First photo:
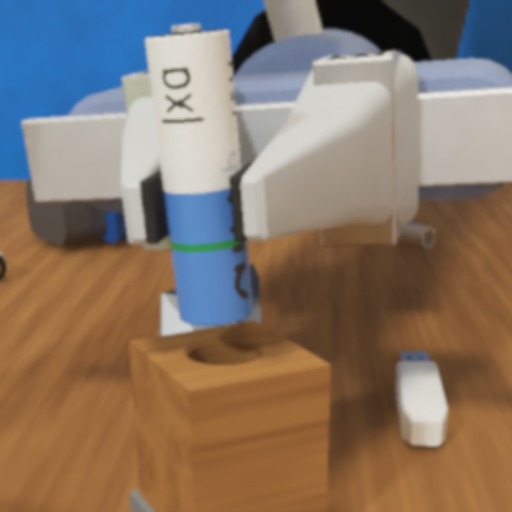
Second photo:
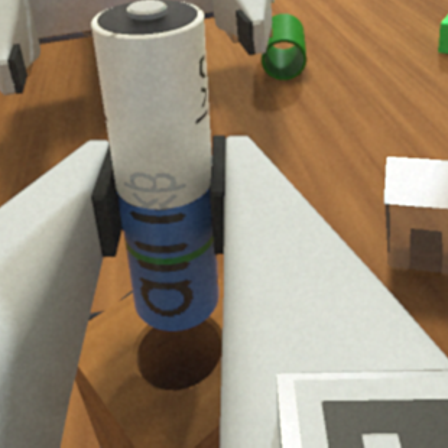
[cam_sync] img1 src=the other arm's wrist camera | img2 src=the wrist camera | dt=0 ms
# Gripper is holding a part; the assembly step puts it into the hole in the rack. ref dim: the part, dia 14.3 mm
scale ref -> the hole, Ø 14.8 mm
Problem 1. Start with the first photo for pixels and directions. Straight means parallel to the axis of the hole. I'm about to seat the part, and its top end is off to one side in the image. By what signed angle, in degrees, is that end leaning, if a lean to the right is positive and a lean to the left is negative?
-4°
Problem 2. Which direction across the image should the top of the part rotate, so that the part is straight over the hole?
Right
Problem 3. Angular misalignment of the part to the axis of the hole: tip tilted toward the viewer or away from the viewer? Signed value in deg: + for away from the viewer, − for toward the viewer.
0
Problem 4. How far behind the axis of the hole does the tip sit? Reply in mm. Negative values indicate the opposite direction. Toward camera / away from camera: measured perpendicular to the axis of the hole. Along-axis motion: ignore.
-3.0
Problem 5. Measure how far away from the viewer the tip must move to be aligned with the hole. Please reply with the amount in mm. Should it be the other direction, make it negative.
3.0
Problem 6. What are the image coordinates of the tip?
x=216, y=315
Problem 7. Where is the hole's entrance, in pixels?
x=225, y=351
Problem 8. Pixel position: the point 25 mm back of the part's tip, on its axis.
x=202, y=182
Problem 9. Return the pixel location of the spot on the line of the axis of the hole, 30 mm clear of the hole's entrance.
x=222, y=198
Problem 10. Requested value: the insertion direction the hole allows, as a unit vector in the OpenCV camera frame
[0.01, 0.91, 0.42]
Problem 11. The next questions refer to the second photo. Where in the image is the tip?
x=176, y=297
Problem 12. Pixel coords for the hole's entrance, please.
x=178, y=347
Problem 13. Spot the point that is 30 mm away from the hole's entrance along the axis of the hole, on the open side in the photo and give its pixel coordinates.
x=147, y=211
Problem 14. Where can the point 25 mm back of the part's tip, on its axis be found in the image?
x=164, y=176
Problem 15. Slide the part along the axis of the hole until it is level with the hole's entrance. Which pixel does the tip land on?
x=184, y=331
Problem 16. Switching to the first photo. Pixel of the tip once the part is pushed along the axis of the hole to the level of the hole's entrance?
x=217, y=356
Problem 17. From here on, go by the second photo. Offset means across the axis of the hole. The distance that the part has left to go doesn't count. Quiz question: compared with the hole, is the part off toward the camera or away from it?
Away from it
